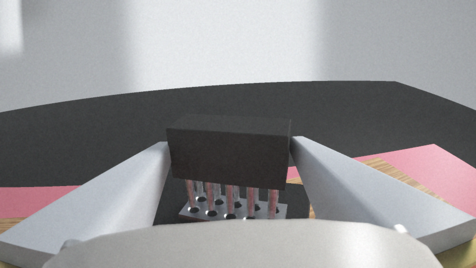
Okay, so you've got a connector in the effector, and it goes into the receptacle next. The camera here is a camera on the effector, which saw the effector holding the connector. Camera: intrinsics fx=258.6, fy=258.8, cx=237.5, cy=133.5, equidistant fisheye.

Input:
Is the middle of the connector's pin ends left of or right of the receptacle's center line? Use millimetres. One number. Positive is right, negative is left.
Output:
-0.1

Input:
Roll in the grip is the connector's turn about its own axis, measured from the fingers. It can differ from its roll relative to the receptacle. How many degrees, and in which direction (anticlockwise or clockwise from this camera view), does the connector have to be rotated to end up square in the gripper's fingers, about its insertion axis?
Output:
16.1°, anticlockwise

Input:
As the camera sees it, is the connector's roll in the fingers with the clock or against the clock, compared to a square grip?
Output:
with the clock

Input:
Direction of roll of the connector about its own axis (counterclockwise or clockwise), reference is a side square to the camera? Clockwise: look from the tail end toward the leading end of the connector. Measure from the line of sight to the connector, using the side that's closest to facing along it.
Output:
clockwise
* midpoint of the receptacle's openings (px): (233,210)
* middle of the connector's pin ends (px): (233,205)
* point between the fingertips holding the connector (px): (231,147)
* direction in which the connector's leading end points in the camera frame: [0.03, 0.93, 0.37]
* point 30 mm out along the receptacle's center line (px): (230,143)
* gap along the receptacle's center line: 2.5 mm
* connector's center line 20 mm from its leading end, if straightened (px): (231,161)
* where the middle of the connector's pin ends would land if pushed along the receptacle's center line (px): (233,210)
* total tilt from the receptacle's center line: 0.0 degrees
